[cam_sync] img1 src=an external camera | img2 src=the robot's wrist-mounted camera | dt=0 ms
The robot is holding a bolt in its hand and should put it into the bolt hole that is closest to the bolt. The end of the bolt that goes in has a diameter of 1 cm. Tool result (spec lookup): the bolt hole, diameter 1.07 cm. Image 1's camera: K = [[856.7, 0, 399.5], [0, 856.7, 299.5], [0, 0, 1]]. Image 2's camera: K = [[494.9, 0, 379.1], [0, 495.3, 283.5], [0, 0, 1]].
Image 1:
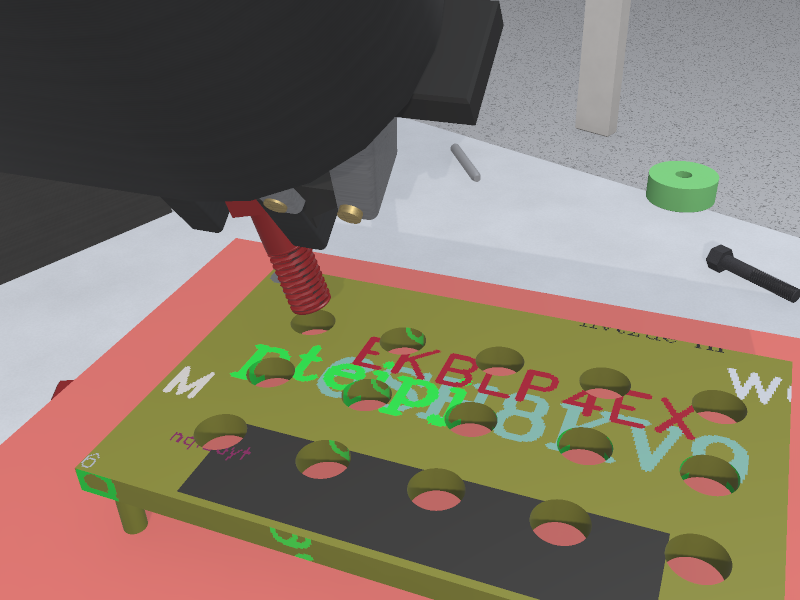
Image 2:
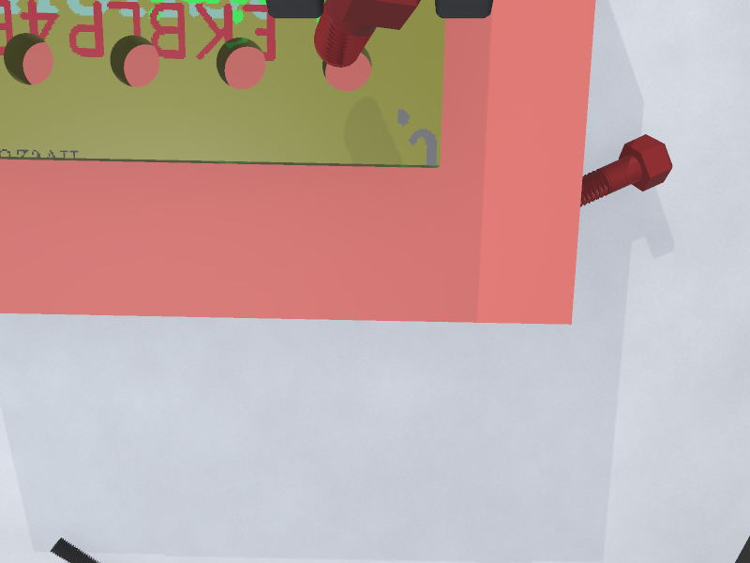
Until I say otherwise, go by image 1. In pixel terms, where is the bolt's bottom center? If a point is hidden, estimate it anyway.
[311, 303]
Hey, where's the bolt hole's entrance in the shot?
[313, 322]
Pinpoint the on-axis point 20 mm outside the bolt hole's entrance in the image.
[305, 248]
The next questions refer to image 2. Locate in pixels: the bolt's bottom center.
[337, 43]
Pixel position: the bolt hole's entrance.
[347, 65]
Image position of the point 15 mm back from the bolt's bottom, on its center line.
[353, 9]
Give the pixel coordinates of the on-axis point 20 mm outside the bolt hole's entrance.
[339, 31]
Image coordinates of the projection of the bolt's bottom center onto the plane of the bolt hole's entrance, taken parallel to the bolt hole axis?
[340, 54]
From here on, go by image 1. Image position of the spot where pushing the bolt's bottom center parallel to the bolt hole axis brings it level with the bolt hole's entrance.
[314, 328]
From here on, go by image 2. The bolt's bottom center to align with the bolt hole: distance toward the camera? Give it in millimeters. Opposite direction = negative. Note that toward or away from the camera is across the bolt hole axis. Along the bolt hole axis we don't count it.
2.7
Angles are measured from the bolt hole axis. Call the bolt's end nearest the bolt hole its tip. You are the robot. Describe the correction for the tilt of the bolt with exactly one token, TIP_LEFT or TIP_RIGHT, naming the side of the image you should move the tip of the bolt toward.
TIP_RIGHT
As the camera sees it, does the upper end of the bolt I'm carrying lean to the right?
Yes
